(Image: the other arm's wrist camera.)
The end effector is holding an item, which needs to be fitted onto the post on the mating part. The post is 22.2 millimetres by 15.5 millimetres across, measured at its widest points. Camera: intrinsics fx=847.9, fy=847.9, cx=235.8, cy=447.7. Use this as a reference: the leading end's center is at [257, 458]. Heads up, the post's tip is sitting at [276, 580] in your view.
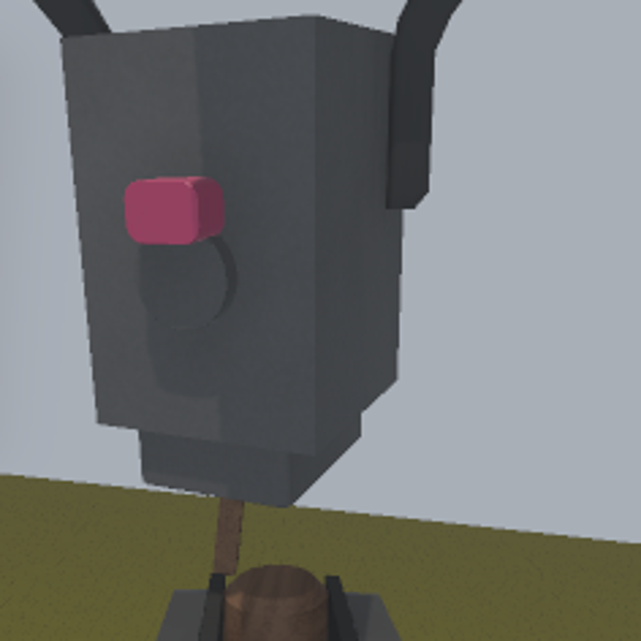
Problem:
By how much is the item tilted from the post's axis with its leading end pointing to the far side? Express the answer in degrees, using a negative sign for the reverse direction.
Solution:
14

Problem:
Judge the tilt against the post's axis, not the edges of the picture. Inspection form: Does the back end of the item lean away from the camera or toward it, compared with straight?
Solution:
The back end leans 14° toward the camera.

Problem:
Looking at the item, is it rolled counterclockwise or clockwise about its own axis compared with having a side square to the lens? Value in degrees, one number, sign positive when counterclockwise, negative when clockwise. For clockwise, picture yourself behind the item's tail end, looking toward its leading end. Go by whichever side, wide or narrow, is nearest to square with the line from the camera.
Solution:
-26

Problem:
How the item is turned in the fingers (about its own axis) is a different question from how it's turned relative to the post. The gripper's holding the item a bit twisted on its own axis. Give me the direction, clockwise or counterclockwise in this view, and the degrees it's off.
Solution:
Clockwise, 18°

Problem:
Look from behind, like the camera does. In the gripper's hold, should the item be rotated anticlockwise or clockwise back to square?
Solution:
It should be rotated anticlockwise by 18 degrees.

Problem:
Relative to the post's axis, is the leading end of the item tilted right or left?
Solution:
right

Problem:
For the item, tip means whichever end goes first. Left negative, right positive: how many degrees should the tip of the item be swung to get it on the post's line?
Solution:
-2°

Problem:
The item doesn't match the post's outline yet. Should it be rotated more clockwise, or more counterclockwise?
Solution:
It should be rotated more counterclockwise.

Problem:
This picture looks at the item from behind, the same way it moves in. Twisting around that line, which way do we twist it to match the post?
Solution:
Counterclockwise.
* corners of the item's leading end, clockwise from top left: [137, 483], [233, 418], [364, 435], [288, 510]
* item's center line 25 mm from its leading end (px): [253, 285]
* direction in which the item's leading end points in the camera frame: [0.03, 0.93, 0.36]
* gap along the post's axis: 18.6 mm
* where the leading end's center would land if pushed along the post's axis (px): [255, 582]
